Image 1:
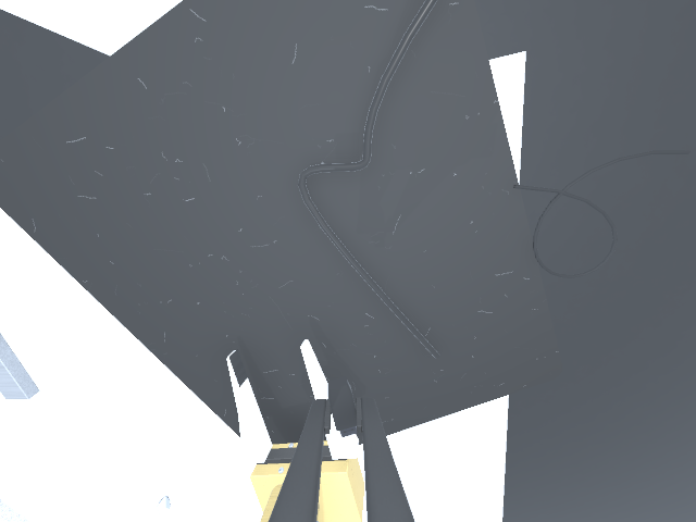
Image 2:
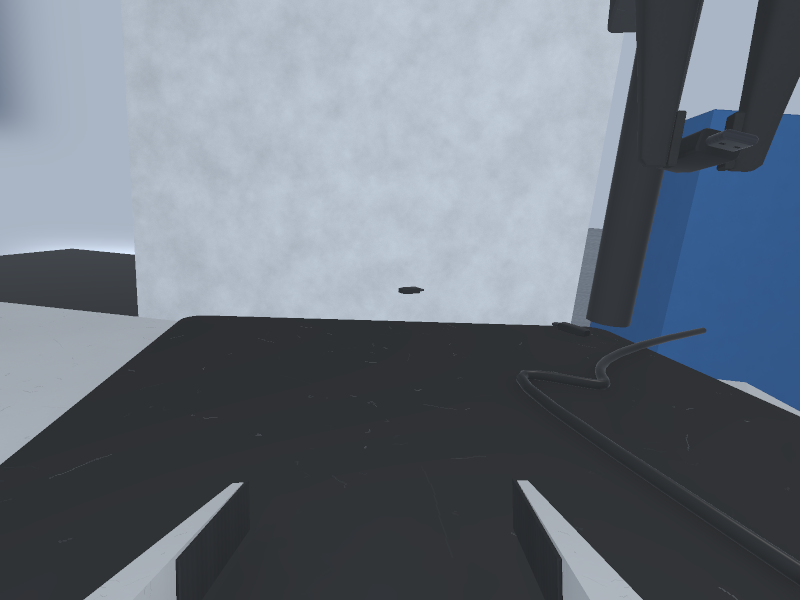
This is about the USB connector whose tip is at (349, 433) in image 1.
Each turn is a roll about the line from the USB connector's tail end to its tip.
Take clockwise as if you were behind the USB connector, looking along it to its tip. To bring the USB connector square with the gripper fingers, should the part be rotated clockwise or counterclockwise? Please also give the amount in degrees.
Clockwise, 10°
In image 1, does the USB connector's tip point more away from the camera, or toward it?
Away
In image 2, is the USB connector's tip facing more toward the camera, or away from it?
Toward
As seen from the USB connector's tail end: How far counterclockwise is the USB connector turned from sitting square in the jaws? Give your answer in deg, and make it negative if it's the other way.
10
